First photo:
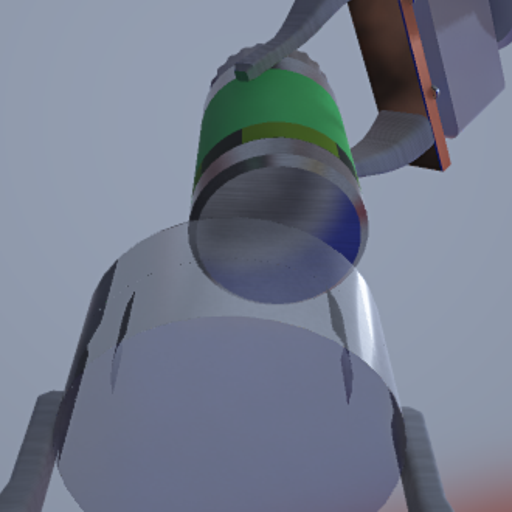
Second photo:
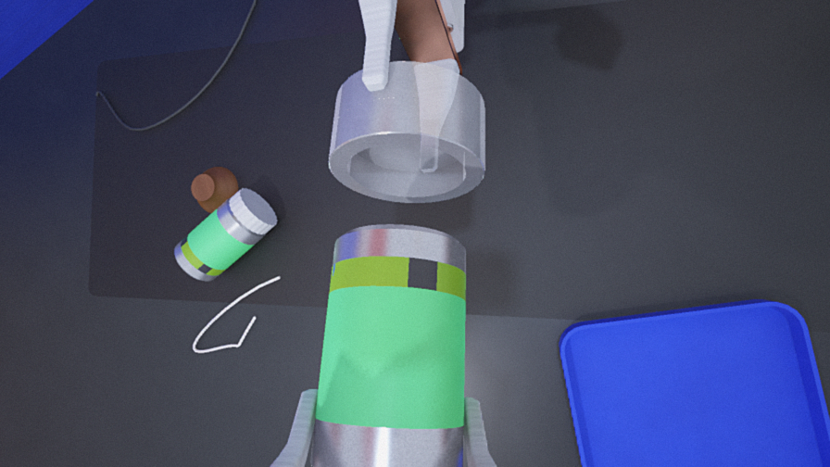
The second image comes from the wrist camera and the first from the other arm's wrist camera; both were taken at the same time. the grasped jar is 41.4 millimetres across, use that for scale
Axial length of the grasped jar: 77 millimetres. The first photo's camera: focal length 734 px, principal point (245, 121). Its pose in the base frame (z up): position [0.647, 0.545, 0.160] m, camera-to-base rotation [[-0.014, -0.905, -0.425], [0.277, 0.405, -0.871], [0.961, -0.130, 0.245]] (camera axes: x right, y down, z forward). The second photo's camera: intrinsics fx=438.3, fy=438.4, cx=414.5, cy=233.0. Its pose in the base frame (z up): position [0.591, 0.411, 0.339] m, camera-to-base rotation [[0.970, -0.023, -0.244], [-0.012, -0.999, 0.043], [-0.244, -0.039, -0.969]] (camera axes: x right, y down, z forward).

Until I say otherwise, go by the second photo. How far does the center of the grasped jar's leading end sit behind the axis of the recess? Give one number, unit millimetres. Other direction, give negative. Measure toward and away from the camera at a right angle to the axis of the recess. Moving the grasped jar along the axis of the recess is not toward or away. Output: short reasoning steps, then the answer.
The second photo: leading end at (401, 244), recess at (406, 173)
The first photo: leading end at (278, 238), recess at (233, 339)
Let g be the gap along the axis, d the offset away from the second photo's camera, and s the offset to the right in the second photo
s ≈ -0.4 mm
In the second photo it looks 22.4 mm out along the axis: 0.9 g + 0.44 d = 22.4
In the first photo it looks 9.7 mm across the axis (right is positive): -0.95 d - 0.32 s = 9.7
Solving: g = 29.8 mm, d = -10.1 mm
=> -10.1
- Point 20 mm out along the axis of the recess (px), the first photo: (234, 274)
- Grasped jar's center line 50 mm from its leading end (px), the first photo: (272, 138)
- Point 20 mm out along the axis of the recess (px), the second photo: (403, 225)
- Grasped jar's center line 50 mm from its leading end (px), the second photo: (390, 412)
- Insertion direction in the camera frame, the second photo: [0.05, -0.95, 0.31]
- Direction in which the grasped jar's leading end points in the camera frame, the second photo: [0.05, -0.95, 0.31]
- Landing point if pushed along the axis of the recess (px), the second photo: (406, 160)
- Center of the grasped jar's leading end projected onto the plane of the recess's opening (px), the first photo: (284, 328)
